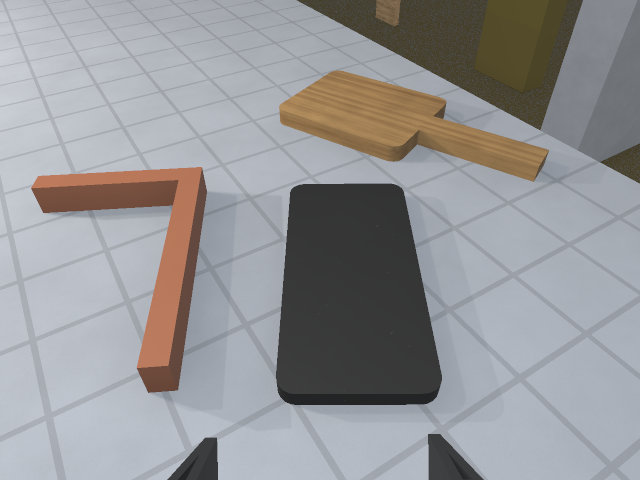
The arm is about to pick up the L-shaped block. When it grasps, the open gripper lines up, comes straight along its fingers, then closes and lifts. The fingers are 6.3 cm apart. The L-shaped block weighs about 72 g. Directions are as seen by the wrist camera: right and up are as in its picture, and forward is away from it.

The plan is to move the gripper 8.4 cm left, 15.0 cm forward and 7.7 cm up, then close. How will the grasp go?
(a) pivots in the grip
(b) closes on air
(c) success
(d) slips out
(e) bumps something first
c
